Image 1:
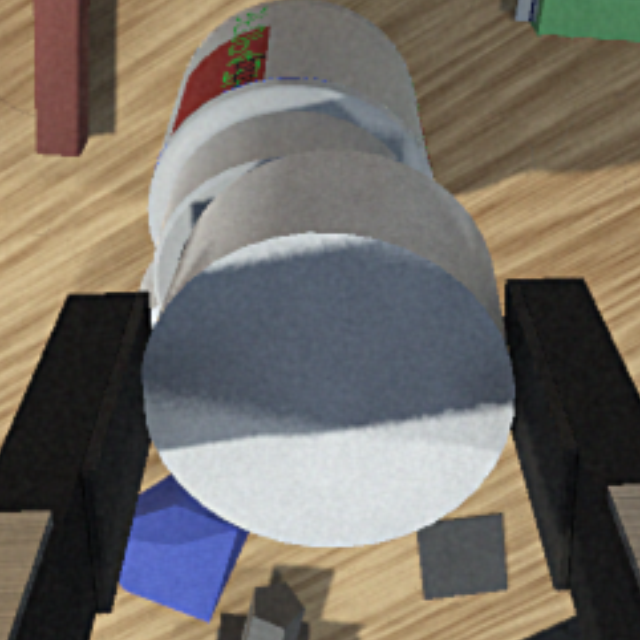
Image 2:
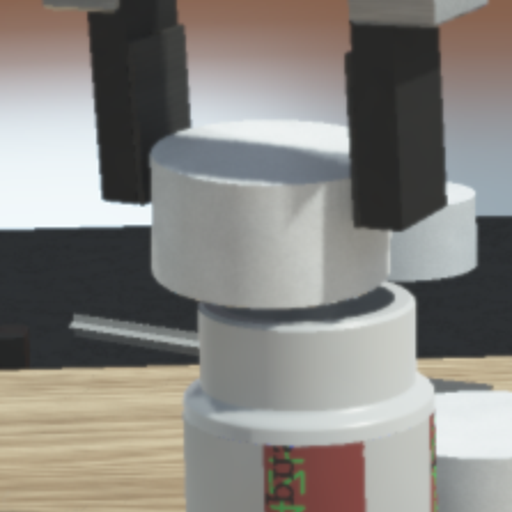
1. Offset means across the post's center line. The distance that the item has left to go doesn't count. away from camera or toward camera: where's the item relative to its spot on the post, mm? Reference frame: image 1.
toward camera, 2.1 mm

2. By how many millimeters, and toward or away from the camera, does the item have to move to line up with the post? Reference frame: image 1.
2.1 mm away from the camera.

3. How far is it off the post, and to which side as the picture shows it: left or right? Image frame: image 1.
7.8 mm to the right

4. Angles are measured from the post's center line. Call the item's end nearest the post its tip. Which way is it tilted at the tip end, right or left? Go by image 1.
right

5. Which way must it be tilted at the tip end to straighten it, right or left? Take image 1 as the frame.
left

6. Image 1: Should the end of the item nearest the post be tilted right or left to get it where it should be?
left

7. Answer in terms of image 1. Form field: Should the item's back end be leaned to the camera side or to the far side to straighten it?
The back end should be leaned 4° to the far side.
